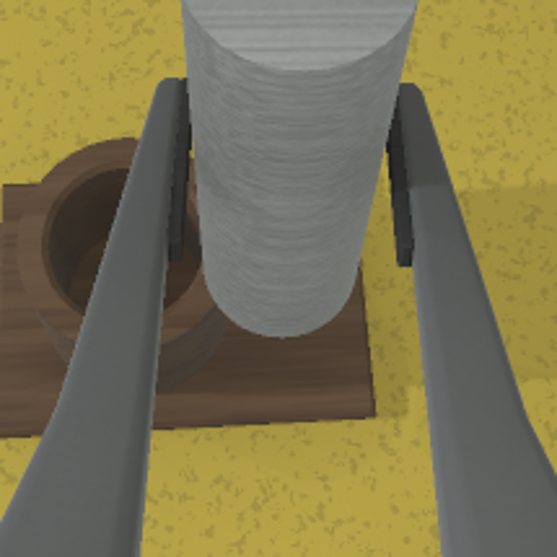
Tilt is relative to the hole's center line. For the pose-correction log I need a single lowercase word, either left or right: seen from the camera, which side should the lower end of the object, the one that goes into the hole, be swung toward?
left

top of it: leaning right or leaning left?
left

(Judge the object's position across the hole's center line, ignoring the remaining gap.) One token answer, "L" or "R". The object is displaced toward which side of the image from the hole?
R

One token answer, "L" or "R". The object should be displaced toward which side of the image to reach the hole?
L

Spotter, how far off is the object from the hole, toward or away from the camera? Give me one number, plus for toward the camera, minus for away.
+6.2 mm

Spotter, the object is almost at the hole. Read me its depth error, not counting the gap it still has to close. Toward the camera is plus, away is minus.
+6.2 mm

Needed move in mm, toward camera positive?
-6.2 mm

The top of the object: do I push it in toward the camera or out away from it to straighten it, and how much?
In toward the camera, 5 degrees

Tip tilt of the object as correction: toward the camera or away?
As correction, the tip should be tilted 5° away from the camera.

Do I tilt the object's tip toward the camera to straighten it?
No.
